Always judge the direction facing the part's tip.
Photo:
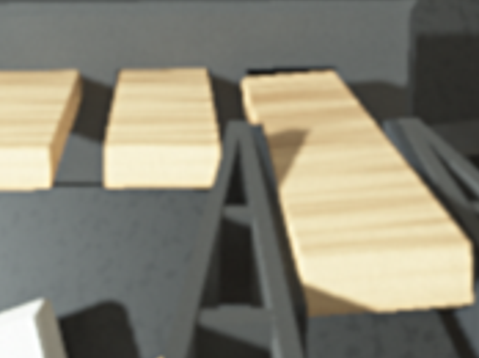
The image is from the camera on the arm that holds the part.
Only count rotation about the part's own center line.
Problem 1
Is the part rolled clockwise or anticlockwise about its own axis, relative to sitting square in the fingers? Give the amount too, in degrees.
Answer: Clockwise, 4°
